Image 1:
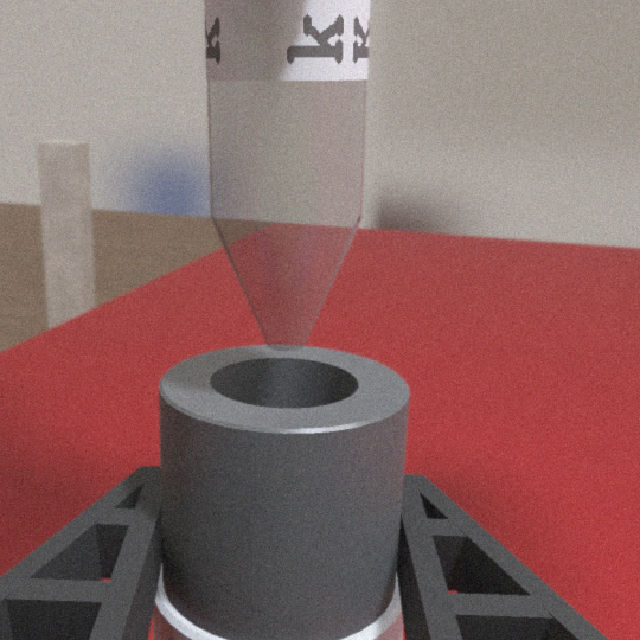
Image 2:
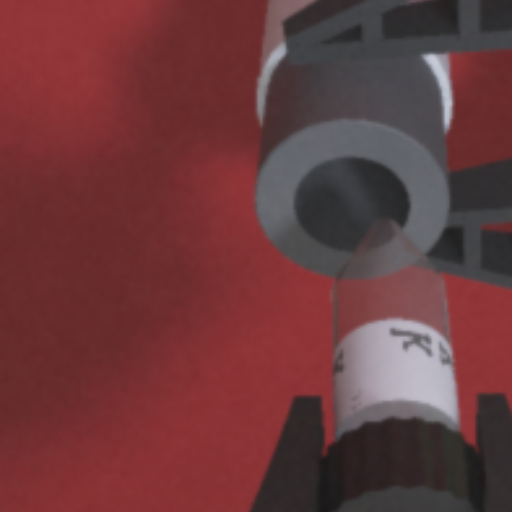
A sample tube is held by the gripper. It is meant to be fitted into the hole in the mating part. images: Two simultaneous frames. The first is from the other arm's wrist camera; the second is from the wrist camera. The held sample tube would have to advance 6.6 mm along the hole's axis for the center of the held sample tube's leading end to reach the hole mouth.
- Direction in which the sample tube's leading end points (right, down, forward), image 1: [0.00, 0.95, 0.32]
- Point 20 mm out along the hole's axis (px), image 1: (288, 229)
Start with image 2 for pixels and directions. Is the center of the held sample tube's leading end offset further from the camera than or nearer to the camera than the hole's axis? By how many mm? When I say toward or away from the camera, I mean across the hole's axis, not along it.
Nearer, 0.6 mm
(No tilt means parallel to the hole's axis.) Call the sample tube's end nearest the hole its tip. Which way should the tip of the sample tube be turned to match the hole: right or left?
Right
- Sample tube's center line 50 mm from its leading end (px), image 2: (398, 461)
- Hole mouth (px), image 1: (284, 380)
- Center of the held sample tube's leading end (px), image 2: (384, 228)
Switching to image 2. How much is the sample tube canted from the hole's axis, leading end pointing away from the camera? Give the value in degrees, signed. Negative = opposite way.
-1
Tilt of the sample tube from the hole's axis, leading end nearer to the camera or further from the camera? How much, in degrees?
Nearer, 1°
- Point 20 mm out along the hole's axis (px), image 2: (350, 284)
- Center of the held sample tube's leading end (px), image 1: (285, 345)
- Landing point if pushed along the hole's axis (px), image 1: (284, 395)
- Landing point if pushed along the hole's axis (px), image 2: (384, 204)
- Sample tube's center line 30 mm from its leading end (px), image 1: (286, 89)
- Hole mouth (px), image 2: (352, 206)
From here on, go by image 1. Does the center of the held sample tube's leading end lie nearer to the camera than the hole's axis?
Yes
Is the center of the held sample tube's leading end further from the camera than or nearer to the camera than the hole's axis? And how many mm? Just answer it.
Nearer, 5.5 mm
